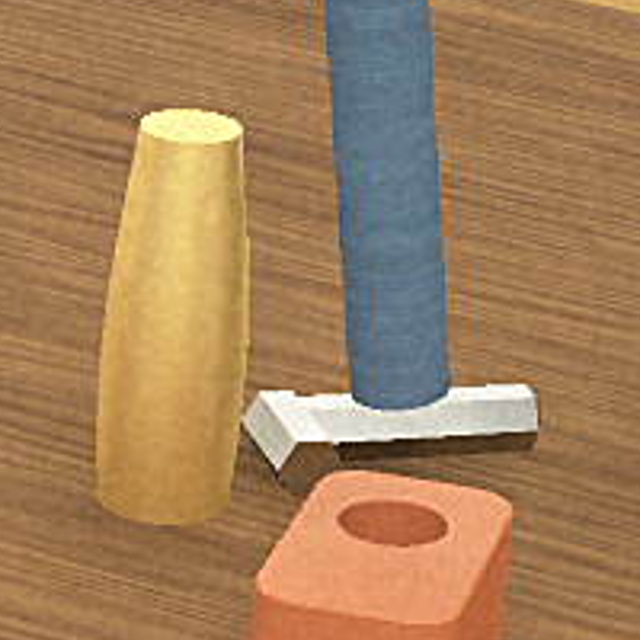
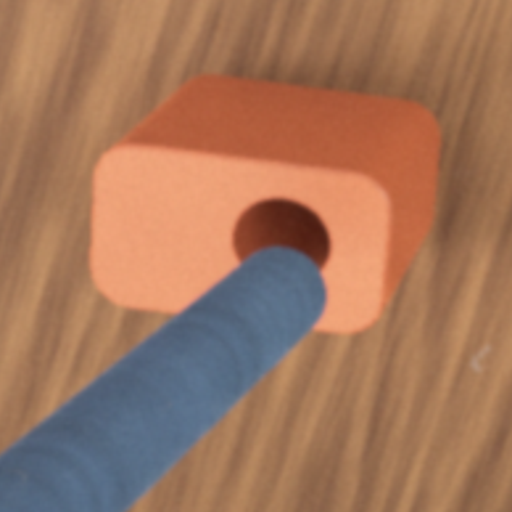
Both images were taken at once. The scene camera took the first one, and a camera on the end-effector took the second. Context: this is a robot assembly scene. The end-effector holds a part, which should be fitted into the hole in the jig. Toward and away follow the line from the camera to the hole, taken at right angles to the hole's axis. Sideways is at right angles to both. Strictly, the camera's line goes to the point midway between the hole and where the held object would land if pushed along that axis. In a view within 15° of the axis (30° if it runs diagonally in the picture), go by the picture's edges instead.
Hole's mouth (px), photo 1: (393,522)
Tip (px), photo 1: (400,389)
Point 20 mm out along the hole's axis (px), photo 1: (407,375)
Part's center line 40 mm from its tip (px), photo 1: (382,93)
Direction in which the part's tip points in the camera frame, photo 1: [0.03, 0.94, 0.35]
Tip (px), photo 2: (280,293)
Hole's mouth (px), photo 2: (281,242)
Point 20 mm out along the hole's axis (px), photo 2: (225,317)
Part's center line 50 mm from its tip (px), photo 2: (59,488)
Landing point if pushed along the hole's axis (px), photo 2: (321,236)
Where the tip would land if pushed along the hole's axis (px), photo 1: (389,504)
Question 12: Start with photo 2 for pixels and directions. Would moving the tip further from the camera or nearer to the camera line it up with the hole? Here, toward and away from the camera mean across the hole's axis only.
Further
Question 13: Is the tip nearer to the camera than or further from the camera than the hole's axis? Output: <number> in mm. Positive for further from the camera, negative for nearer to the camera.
-4.2
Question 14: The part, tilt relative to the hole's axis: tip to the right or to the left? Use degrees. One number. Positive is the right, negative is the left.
8
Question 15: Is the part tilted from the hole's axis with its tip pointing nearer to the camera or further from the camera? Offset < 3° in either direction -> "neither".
Further
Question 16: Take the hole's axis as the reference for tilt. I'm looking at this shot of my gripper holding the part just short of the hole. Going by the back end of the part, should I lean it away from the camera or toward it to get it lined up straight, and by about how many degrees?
Away from the camera, 4°
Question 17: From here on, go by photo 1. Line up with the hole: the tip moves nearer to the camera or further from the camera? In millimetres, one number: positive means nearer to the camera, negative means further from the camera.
5.7
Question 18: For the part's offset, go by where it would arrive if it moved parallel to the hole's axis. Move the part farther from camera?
No
